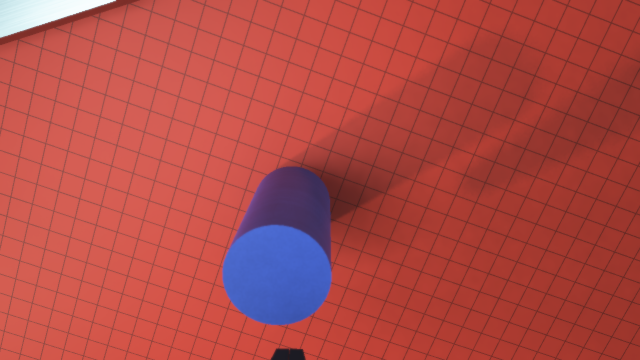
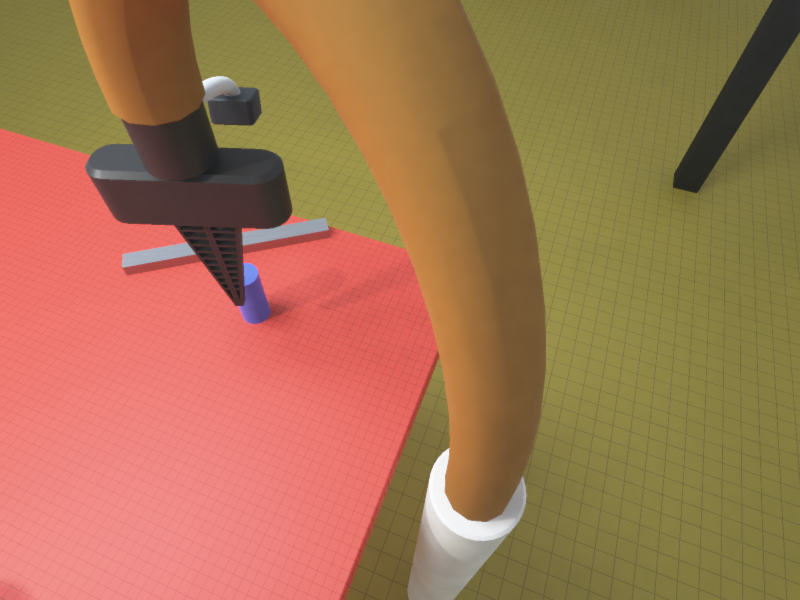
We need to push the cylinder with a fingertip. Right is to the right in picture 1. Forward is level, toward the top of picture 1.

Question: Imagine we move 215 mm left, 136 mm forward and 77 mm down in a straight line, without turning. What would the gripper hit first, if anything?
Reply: The solid steel bar
